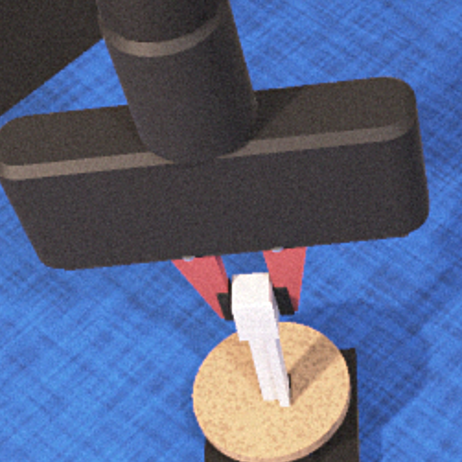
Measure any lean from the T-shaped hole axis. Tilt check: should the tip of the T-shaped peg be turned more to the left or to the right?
right
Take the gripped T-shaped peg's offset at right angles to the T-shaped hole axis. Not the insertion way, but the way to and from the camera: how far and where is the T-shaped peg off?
6 mm too close to the camera
